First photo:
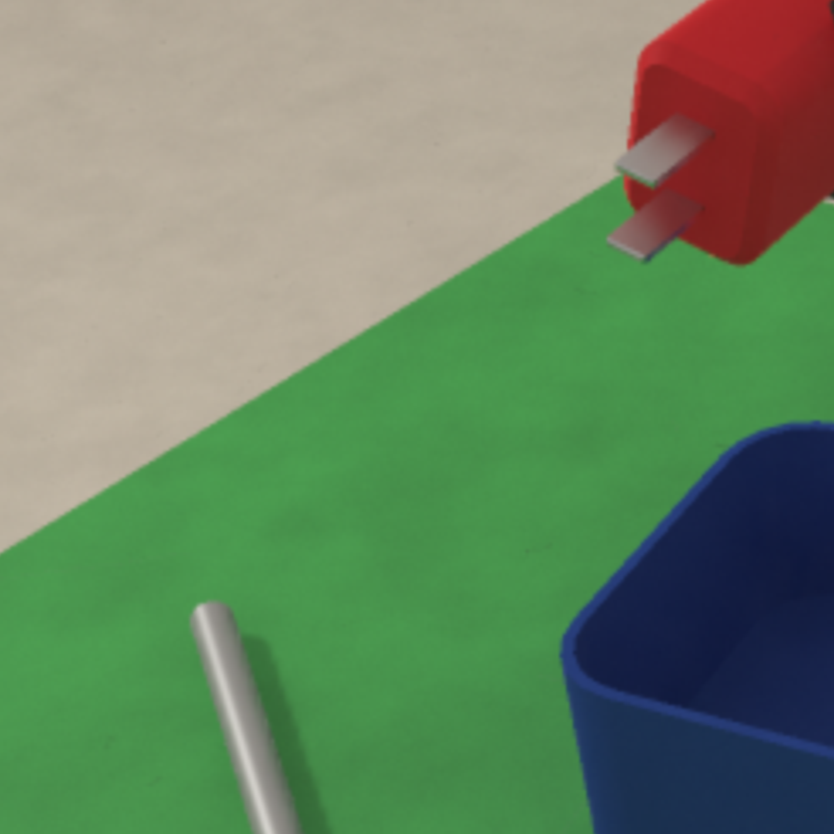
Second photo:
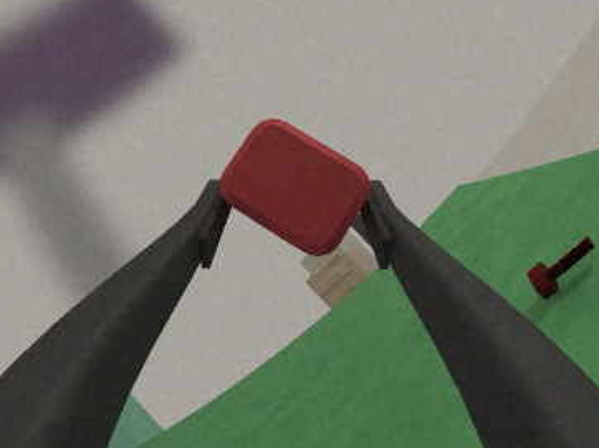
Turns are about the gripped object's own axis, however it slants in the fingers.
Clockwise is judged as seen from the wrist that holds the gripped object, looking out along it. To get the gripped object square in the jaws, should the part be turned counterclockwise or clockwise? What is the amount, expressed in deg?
Counterclockwise, 32°
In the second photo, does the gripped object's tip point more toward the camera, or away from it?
Away
